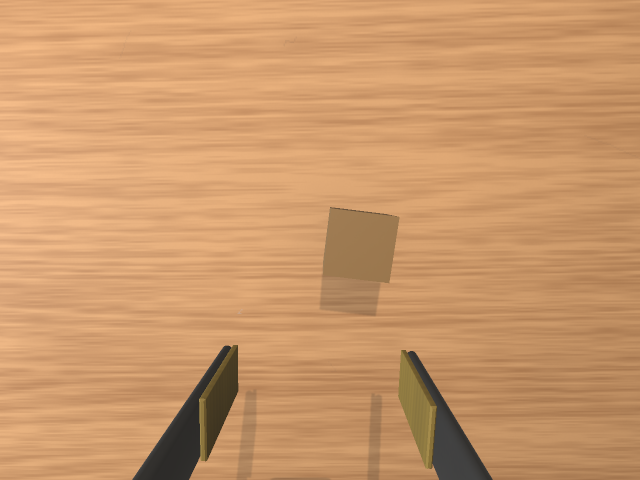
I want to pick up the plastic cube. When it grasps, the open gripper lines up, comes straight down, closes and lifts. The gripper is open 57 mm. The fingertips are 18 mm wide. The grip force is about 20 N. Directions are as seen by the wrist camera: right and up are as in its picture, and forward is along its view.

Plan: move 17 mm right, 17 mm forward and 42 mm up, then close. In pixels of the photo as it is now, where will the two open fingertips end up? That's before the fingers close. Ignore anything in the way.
[291, 249] and [430, 253]

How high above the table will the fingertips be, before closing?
31 mm

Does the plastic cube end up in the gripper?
No.
